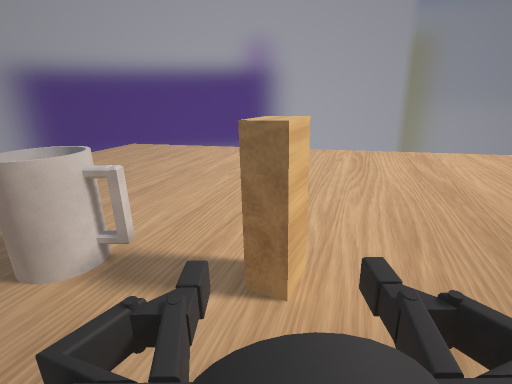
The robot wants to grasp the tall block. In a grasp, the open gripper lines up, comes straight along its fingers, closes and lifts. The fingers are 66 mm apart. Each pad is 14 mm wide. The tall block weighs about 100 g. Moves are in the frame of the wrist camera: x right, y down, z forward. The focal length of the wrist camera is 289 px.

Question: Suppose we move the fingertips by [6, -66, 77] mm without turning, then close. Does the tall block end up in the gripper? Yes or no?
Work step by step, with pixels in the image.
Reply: Open fingertips: [236, 151] and [329, 149]
Their height above the table: 101 mm
Way in: clear.
The fingers overlap it by 34 mm from their tips.
Width at the pads: 44 mm
Once gripped, the pads press on it about 5° from head-on.
Weight: about 100 g
Center of mass: [276, 206]
The pads can hold that.
Answer: Yes

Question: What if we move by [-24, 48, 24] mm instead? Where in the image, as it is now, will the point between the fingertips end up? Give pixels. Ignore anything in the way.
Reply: [234, 354]

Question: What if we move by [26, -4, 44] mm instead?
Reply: [320, 246]

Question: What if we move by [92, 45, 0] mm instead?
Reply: [493, 377]

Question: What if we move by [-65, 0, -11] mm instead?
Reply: [124, 282]

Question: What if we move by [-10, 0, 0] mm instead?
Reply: [261, 273]

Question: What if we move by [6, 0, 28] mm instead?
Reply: [291, 259]

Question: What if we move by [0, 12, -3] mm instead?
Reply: [285, 305]
